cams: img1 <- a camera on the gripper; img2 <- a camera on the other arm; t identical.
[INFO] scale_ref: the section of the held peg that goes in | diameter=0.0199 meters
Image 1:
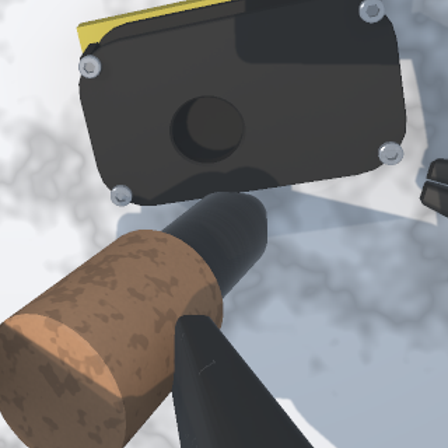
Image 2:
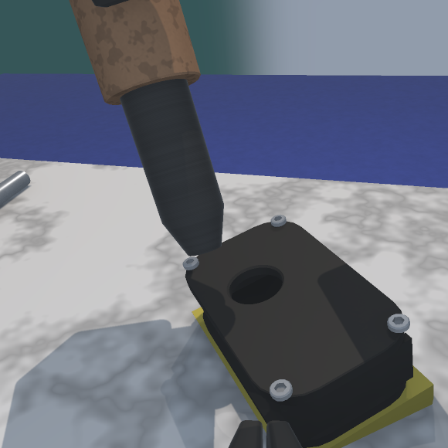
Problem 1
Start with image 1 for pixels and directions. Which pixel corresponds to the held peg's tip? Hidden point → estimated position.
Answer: [246, 213]

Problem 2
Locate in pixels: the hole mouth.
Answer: [207, 131]

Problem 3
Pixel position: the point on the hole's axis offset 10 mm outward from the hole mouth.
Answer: [207, 143]

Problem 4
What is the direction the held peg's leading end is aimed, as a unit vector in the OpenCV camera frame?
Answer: [0.56, -0.24, 0.79]

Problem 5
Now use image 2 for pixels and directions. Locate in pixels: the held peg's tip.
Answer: [204, 250]

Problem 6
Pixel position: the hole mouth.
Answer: [255, 283]

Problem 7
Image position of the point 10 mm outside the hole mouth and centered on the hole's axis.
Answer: [248, 262]

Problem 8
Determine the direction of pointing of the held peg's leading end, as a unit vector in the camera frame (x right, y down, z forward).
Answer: [0.27, 0.92, 0.28]

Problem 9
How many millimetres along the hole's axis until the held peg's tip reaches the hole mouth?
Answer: 28 mm

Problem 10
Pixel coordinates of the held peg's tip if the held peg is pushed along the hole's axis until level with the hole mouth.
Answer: [228, 312]

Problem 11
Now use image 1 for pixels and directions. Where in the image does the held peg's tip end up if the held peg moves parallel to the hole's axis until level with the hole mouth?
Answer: [241, 172]

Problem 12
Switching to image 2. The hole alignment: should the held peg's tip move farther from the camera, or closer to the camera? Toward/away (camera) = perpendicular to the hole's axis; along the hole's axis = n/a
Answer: Farther

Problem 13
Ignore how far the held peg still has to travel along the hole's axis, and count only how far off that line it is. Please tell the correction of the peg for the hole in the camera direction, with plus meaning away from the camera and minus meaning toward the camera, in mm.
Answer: +10 mm

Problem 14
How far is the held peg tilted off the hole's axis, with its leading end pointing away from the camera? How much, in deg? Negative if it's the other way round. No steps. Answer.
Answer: -24.1

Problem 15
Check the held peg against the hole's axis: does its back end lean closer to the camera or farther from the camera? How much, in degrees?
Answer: 24.1° farther

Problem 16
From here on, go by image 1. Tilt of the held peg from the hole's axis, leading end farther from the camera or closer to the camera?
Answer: Farther

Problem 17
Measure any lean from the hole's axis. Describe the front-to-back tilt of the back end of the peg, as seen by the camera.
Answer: Leaning toward the camera
